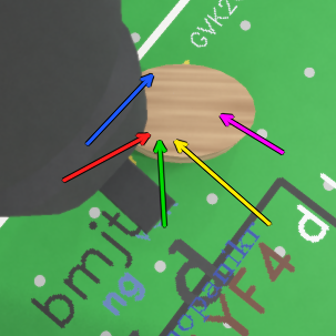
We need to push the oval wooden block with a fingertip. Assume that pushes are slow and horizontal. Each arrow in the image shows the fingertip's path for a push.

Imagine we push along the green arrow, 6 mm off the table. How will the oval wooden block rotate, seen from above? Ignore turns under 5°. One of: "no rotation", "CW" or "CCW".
CW
